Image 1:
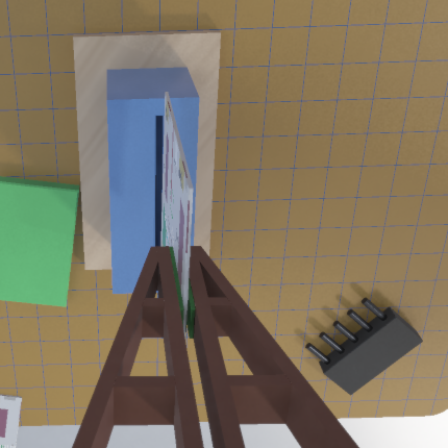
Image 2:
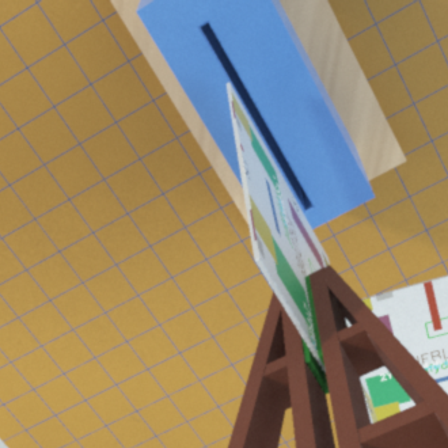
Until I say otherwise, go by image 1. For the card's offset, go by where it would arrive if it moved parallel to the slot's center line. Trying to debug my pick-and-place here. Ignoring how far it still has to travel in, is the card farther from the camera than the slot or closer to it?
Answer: Closer

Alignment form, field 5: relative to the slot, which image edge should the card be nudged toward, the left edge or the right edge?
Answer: Left edge

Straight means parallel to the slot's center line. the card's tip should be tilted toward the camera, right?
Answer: yes

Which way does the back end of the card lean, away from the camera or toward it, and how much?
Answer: Toward the camera, 3 degrees.

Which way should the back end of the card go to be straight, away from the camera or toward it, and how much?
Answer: Away from the camera, 3 degrees.
